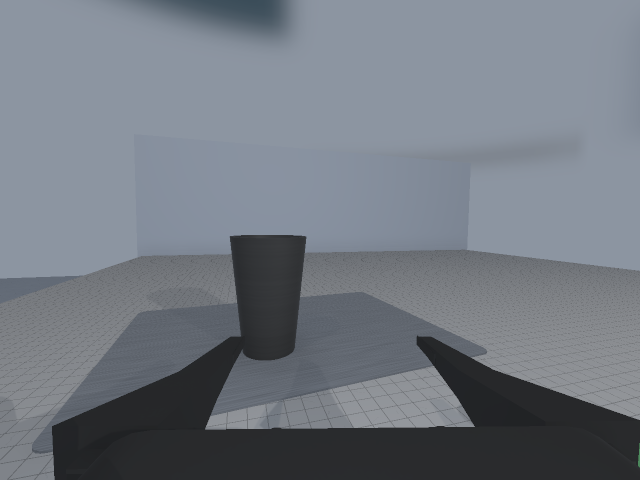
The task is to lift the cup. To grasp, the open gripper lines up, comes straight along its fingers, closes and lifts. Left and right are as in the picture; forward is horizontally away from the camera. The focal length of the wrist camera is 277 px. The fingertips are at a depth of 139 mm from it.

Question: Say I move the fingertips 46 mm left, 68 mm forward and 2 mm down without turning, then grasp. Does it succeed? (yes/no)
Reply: no

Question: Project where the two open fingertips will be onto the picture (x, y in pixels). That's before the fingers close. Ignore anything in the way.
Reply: [207, 303] and [323, 303]

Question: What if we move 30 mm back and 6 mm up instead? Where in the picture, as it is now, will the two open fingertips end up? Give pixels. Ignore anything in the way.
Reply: [224, 358] and [442, 357]

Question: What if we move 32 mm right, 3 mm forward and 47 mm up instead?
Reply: [310, 246] and [480, 248]

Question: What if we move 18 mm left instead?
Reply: [208, 339] and [380, 339]

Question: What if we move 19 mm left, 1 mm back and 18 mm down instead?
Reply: [206, 376] and [377, 375]
